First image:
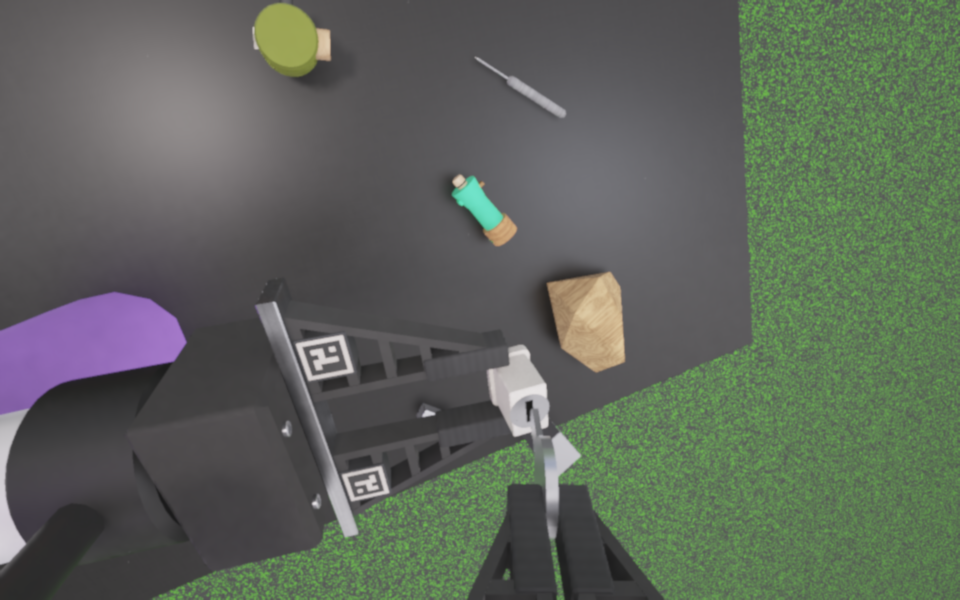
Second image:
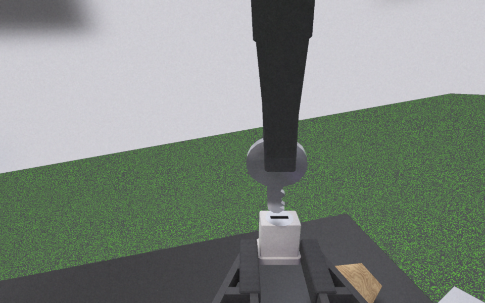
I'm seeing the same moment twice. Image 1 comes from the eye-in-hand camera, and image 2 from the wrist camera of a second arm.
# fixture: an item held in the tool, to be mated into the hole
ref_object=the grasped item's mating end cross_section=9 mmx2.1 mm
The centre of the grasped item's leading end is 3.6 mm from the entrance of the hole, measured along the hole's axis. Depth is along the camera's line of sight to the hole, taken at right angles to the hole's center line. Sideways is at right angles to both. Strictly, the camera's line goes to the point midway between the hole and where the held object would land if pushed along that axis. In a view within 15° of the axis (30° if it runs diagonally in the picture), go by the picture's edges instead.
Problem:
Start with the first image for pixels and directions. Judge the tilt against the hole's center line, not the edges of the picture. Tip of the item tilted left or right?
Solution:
Right

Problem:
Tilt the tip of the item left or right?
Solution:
Left

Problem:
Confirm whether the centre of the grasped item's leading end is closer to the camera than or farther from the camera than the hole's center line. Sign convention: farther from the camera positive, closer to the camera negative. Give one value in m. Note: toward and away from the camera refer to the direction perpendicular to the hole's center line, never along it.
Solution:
-0.0016

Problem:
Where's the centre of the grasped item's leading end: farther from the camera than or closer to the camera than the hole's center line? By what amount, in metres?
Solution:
closer, 0.0016 m

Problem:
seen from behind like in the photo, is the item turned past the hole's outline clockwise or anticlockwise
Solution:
clockwise

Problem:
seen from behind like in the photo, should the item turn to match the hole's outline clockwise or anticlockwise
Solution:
anticlockwise

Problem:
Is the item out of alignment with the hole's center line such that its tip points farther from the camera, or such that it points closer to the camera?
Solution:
farther

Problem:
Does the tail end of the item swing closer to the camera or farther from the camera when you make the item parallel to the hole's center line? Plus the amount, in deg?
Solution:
farther, 10°
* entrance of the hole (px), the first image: (529, 411)
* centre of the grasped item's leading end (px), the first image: (533, 413)
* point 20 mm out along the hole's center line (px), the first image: (552, 450)
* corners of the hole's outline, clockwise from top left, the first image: (525, 401), (532, 399), (534, 420), (526, 422)
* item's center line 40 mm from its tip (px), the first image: (548, 506)
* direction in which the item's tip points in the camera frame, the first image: [0.00, -0.41, 0.91]
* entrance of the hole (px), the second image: (279, 217)
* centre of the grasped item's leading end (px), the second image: (276, 211)
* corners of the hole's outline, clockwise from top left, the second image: (270, 215), (288, 215), (288, 219), (270, 219)
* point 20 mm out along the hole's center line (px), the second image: (281, 183)
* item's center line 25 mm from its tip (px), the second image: (276, 176)
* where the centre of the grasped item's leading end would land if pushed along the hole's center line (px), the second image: (276, 217)
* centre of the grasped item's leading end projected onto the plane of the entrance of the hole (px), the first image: (529, 407)

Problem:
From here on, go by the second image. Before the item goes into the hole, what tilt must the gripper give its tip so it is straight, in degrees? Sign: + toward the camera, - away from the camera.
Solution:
+16°

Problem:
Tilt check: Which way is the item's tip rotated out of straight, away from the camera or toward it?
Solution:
The tip is rotated 16° away from the camera.
